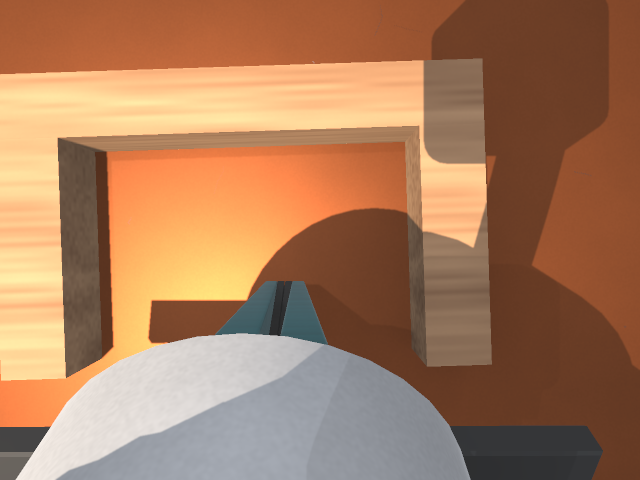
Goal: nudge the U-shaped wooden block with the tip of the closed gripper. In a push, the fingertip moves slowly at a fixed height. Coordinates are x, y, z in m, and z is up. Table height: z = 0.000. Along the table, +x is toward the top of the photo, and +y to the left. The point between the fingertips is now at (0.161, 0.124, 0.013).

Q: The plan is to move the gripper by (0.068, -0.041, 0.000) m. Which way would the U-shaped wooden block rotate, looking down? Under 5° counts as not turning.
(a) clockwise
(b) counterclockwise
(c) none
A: b
